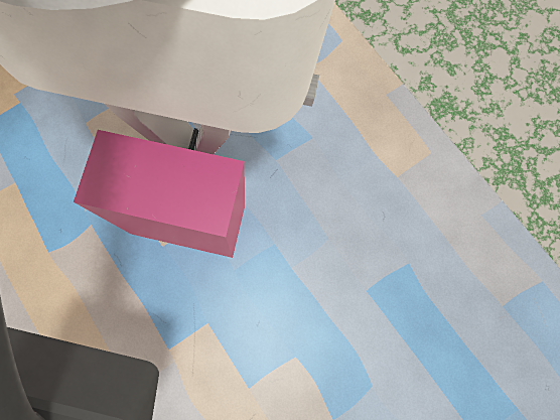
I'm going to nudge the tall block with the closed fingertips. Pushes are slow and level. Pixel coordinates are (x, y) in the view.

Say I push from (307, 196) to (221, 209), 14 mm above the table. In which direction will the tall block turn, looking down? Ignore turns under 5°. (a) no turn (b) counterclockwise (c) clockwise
a
